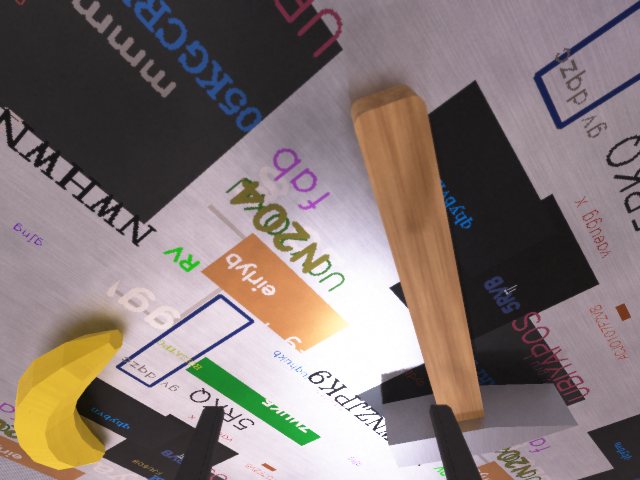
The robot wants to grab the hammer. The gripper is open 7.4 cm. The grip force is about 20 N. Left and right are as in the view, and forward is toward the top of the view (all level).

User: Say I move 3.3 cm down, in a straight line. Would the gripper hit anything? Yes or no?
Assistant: No

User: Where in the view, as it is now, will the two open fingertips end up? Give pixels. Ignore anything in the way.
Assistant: (240, 339) and (410, 338)

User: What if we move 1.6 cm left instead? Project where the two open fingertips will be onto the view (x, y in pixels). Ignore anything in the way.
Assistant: (181, 408) and (386, 407)
